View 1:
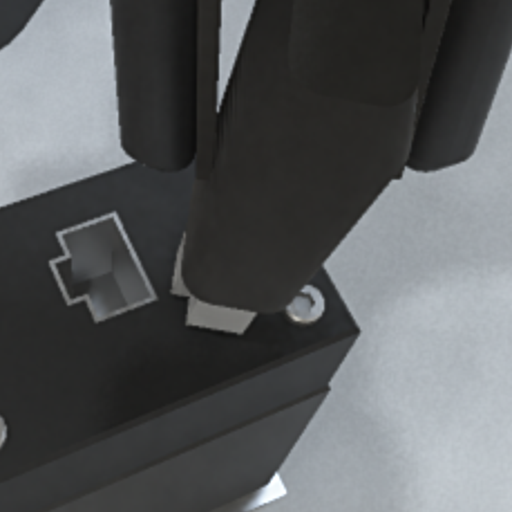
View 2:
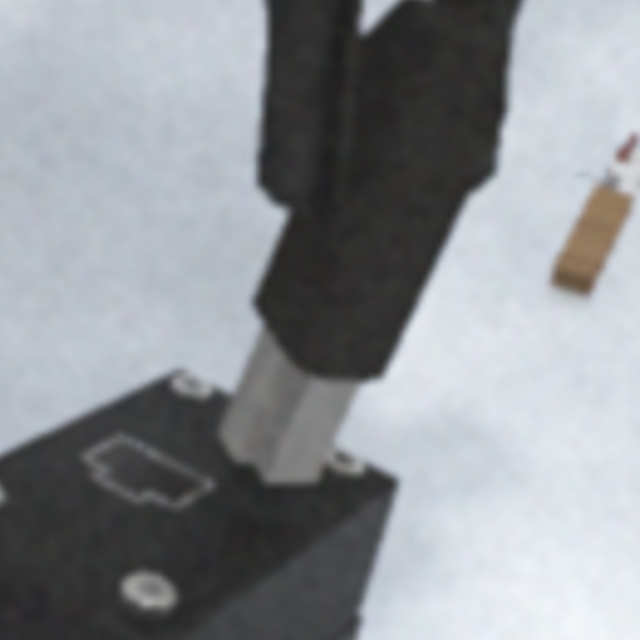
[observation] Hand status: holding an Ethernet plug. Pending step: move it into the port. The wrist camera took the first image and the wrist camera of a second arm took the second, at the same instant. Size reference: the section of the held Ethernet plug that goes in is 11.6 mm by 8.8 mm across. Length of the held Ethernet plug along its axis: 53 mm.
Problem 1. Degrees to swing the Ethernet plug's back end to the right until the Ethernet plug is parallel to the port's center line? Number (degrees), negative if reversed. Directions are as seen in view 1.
-4
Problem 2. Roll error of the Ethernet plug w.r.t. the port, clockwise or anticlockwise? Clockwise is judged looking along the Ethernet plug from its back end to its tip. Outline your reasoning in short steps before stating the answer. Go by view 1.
Across its tip, its midline runs from (183, 275) to (256, 288)
Matched to the port, that would run from (186, 295) to (253, 269)
So it's rolled about 32° clockwise
Final answer: clockwise
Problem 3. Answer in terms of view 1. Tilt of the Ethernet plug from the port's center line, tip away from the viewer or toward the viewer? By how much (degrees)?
away, 8°
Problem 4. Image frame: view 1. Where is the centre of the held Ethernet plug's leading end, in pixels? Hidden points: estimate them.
(219, 282)
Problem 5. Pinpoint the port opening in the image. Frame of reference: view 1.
(105, 265)
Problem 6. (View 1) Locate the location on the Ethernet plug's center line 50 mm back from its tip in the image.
(342, 51)
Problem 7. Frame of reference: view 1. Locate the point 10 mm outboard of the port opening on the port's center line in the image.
(106, 224)
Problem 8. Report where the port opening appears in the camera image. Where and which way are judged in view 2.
(147, 471)
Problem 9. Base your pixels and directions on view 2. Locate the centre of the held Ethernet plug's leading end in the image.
(268, 450)
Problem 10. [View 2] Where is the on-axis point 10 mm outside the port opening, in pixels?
(166, 391)
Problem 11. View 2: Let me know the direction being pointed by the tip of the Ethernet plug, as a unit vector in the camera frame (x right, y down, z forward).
[-0.34, 0.83, 0.45]
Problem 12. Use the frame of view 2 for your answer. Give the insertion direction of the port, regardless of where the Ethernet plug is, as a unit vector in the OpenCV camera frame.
[-0.22, 0.90, 0.38]
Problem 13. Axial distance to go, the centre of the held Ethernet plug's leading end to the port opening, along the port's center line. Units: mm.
3.0 mm
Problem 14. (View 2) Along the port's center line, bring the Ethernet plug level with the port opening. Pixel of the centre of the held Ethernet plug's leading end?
(262, 473)
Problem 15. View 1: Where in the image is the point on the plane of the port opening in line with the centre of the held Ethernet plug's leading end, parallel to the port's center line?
(217, 293)
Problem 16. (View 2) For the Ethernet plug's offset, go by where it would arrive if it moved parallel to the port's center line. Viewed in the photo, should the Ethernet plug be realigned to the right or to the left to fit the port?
Left
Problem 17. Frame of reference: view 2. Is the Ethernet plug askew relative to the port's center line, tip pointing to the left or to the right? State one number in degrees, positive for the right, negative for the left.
-7
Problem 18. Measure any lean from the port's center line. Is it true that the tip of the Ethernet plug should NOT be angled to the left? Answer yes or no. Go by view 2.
yes
